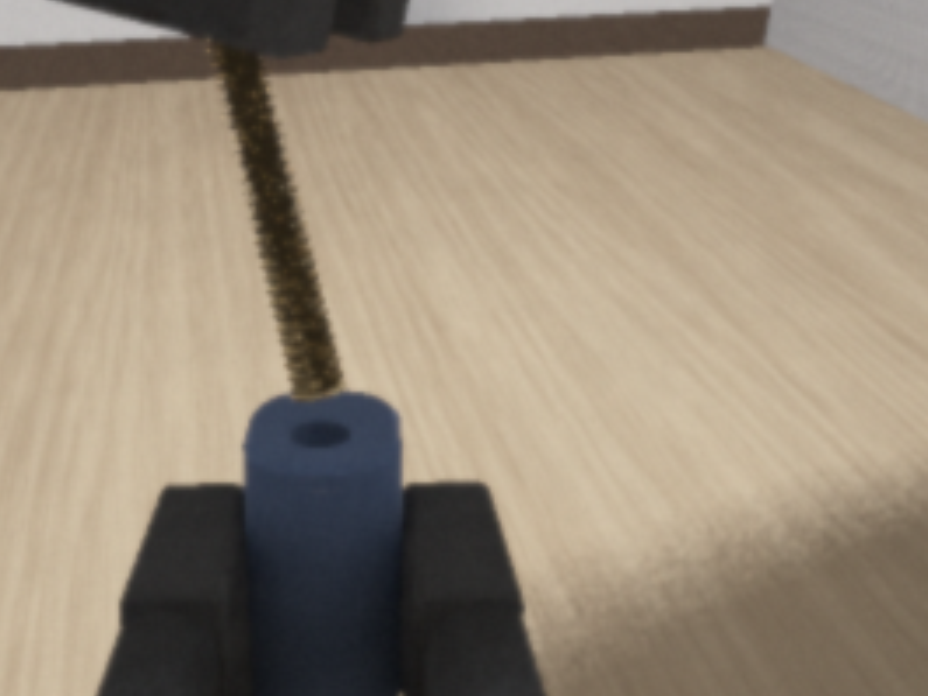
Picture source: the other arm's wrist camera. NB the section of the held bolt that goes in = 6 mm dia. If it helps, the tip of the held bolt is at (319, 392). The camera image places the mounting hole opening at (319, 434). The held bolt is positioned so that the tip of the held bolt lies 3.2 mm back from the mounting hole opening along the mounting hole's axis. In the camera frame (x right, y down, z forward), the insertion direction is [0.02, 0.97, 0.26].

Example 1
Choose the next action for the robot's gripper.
Tilt the held bolt's tail end 12 deg to the right and 7 deg nearer to the camera, pivoting on its tip. Shift the held bolt 3.2 mm nearer to the camera. Then guide it straight in.
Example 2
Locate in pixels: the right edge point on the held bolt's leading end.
(346, 386)
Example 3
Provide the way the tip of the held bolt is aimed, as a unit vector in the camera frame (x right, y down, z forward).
[0.23, 0.96, 0.14]
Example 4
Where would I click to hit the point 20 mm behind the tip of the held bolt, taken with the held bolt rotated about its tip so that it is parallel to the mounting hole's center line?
(316, 203)
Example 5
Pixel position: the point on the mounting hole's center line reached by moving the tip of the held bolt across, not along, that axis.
(319, 405)
